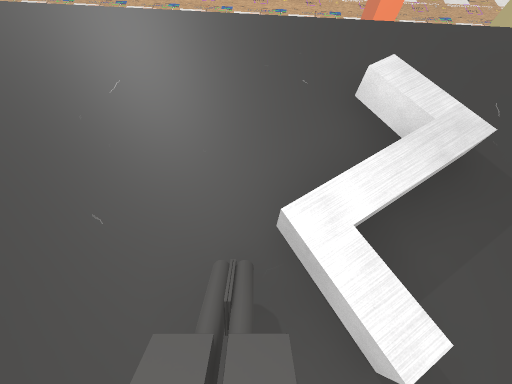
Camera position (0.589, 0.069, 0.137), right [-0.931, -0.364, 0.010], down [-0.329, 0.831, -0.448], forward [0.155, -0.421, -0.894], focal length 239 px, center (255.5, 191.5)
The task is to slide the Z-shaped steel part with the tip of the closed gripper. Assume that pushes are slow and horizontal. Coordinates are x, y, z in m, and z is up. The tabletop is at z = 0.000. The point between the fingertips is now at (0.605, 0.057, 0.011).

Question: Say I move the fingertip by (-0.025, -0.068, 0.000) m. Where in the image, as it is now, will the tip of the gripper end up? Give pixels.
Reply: (315, 180)

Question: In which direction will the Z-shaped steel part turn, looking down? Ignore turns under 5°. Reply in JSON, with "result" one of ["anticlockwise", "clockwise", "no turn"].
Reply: {"result": "clockwise"}

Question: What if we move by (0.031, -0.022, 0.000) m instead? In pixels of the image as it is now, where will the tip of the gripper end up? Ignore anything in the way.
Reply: (199, 215)
